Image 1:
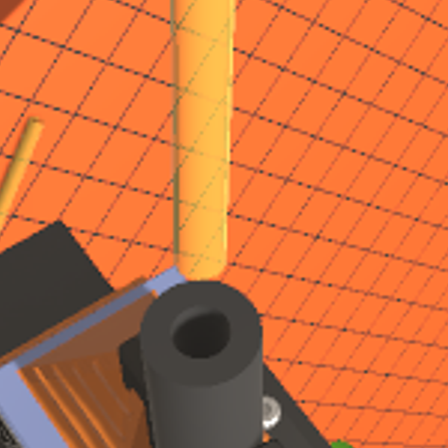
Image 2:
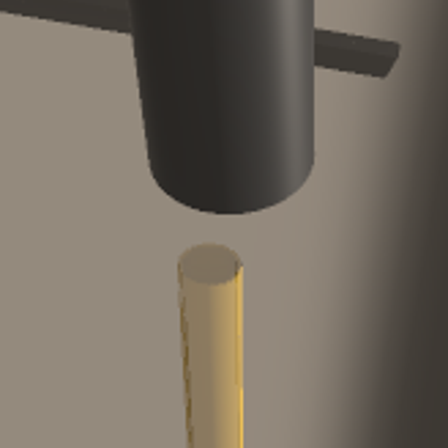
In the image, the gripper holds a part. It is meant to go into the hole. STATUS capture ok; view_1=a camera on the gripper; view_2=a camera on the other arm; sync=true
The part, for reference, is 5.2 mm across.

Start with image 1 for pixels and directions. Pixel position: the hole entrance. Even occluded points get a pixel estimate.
(201, 332)
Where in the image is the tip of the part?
(199, 258)
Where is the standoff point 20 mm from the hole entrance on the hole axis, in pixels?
(192, 226)
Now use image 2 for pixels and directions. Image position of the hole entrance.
(231, 154)
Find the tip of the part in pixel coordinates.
(209, 264)
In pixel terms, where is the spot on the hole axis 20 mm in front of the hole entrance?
(244, 335)
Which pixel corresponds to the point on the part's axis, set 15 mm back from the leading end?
(213, 396)
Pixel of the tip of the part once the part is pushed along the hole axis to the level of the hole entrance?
(200, 171)
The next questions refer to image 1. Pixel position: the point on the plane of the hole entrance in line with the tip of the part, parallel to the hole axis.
(203, 307)
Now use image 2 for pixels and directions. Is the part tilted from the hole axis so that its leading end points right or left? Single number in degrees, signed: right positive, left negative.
3
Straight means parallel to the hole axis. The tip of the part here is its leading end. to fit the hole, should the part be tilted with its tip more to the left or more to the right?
left
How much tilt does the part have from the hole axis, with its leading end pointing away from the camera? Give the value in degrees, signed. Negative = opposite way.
5
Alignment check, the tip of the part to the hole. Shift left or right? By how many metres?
right, 0.0025 m
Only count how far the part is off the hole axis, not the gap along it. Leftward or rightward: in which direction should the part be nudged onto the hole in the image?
Rightward
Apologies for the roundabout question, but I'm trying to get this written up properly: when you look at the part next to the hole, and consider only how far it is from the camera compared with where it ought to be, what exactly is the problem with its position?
It's too close to the camera
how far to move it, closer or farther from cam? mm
farther, 1.6 mm
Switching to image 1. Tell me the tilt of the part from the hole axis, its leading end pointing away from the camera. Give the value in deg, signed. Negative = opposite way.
-4
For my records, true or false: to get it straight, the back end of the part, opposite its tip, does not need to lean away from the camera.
True
